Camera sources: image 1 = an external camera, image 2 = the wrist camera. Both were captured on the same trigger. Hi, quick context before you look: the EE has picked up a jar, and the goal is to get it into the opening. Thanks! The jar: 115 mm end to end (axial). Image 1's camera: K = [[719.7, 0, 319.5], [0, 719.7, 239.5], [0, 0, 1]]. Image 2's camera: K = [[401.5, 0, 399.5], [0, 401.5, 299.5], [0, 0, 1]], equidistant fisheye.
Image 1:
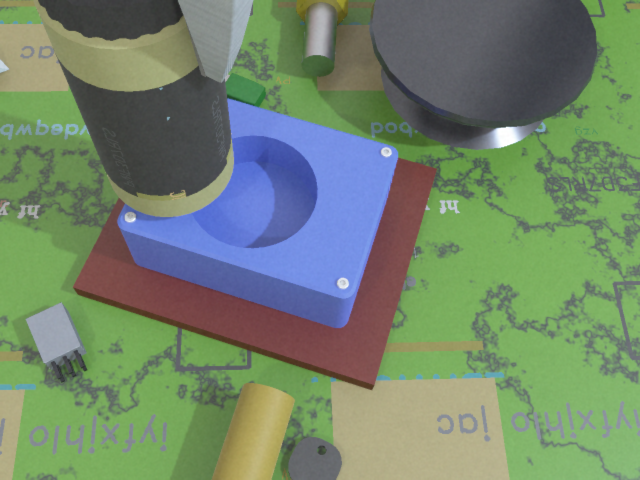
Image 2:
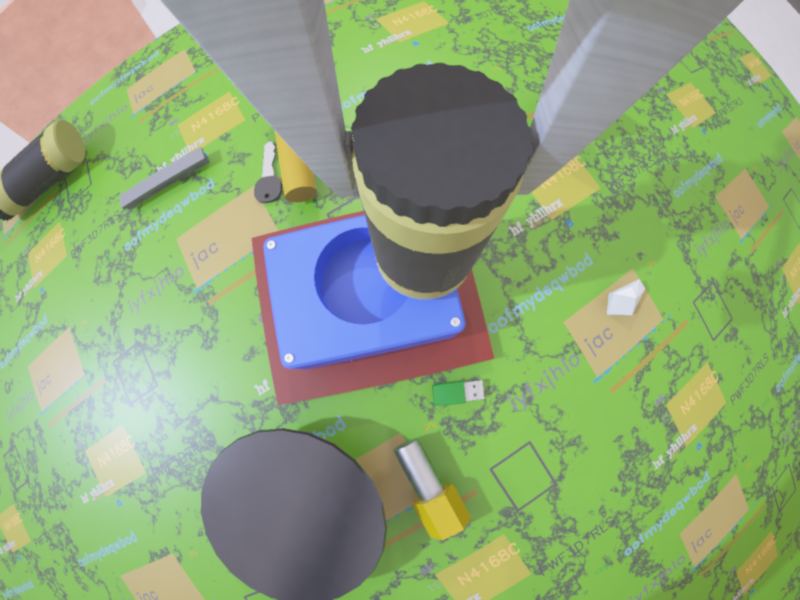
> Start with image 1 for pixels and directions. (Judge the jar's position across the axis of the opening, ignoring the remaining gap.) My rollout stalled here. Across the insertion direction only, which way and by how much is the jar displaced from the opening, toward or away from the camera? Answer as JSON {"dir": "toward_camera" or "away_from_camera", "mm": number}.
{"dir": "away_from_camera", "mm": 14.6}

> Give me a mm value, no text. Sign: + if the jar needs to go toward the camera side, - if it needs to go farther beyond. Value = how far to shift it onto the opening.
14.6

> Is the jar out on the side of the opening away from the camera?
Yes

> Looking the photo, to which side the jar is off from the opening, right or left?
Left

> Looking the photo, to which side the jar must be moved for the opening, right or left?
Right
